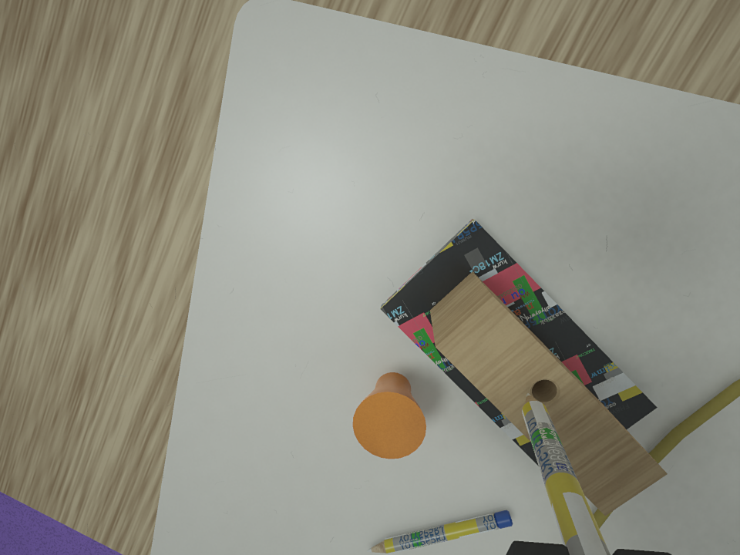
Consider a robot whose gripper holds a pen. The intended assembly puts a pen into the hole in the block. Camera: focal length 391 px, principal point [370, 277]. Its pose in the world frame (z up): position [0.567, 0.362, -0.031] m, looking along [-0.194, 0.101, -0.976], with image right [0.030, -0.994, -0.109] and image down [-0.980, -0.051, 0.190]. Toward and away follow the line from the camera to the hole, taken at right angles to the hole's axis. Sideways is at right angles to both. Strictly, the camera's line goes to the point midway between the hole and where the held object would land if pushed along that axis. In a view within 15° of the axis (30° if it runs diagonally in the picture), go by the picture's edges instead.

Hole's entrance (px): [545, 391]
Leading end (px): [528, 394]
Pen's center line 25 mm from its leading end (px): [541, 430]
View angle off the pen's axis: 27 degrees
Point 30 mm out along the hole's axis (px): [576, 437]
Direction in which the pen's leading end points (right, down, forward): [0.21, -0.18, 0.96]
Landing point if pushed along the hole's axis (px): [526, 390]
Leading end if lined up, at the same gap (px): [547, 395]
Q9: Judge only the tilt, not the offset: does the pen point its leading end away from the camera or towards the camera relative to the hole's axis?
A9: Away
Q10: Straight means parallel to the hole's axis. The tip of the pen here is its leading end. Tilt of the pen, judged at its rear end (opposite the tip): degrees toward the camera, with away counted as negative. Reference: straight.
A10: 4°
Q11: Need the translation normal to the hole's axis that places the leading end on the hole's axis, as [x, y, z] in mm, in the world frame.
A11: [0.2, -7.1, 0.0]
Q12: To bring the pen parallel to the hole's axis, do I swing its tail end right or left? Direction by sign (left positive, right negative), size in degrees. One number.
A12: -5
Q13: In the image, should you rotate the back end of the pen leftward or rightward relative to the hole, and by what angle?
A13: Rightward, 5°
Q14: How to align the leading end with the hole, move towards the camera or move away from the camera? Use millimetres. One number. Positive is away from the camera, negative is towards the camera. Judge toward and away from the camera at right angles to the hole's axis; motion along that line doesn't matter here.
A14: 4.0
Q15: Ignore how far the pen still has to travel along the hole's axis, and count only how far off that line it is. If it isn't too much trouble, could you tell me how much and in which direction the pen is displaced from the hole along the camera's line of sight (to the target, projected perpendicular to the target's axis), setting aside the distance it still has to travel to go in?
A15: 4.0 mm toward the camera
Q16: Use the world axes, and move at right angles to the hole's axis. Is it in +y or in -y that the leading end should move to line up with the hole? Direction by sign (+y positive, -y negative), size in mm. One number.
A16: -7.1
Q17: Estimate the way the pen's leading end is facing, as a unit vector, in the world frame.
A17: [0.00, -0.11, -0.99]
